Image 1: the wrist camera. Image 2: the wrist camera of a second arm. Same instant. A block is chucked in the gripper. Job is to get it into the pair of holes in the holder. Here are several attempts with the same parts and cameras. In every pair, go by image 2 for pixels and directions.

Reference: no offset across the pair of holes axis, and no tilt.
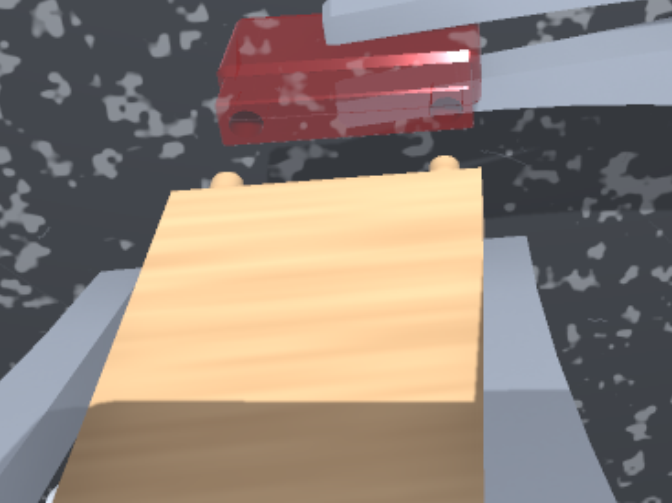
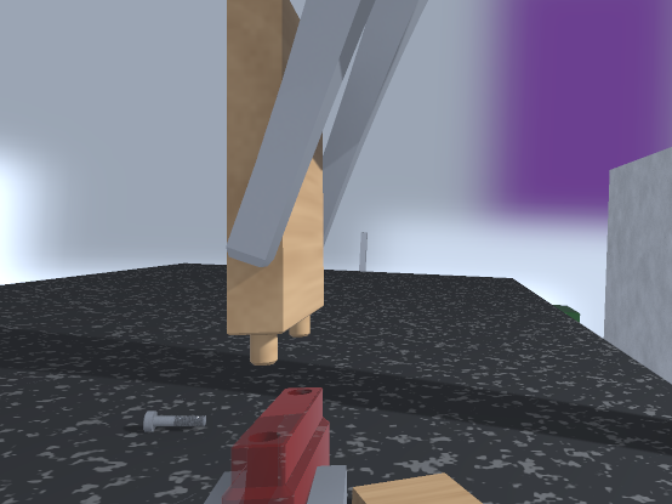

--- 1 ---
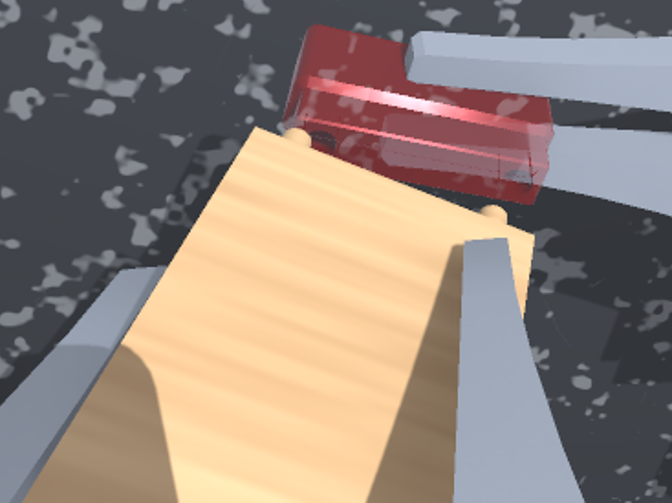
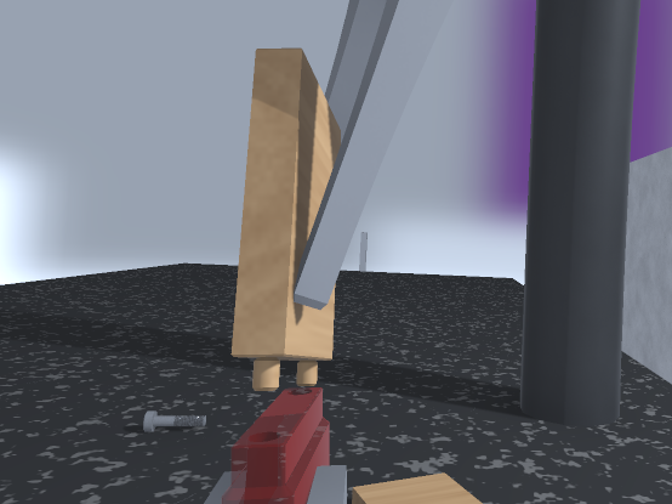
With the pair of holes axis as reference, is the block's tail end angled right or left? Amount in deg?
right, 4°

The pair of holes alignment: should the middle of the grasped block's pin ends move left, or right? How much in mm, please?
left, 0.8 mm

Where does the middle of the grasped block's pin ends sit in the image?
x=288, y=388

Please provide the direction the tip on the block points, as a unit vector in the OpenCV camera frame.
[0.01, 0.97, -0.26]

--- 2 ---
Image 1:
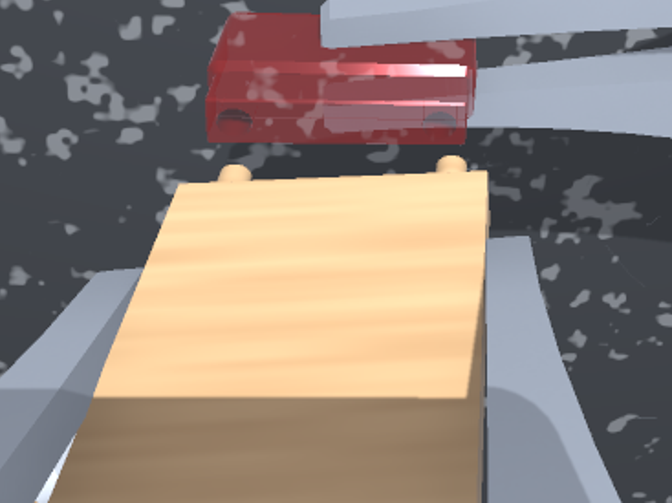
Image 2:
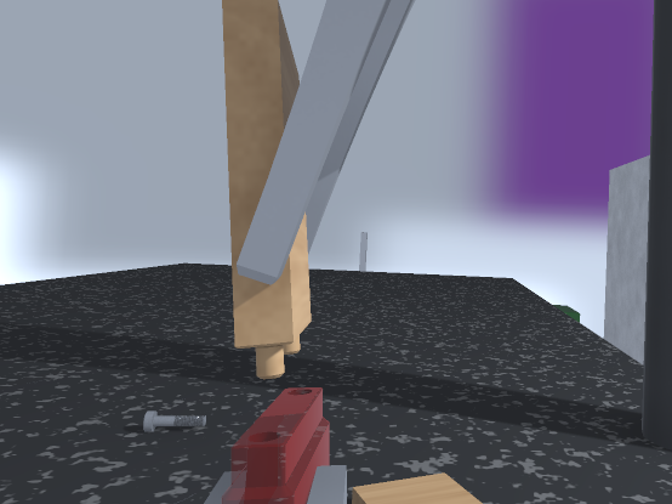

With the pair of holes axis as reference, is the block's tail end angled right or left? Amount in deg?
left, 2°

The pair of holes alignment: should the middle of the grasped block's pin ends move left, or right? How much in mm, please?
right, 0.5 mm

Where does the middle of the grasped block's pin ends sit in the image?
x=281, y=363

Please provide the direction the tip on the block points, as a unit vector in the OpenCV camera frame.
[0.07, 0.99, -0.10]
